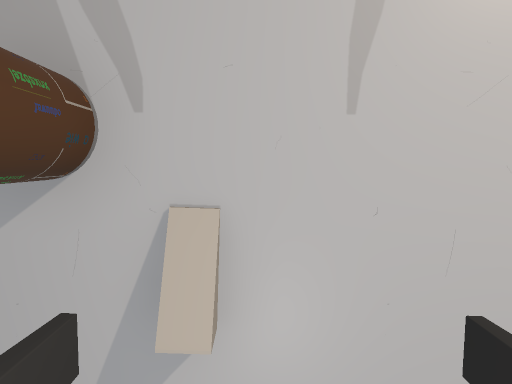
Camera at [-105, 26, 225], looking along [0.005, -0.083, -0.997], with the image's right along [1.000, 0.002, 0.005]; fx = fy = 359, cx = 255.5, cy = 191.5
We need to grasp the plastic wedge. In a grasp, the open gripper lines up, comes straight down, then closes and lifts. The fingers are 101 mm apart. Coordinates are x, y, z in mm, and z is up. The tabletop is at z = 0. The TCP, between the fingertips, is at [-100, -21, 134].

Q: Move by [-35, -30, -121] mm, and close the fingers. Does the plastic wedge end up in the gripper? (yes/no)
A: yes

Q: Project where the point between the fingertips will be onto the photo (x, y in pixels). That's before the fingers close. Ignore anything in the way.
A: [204, 290]

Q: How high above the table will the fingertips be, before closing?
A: 13 mm
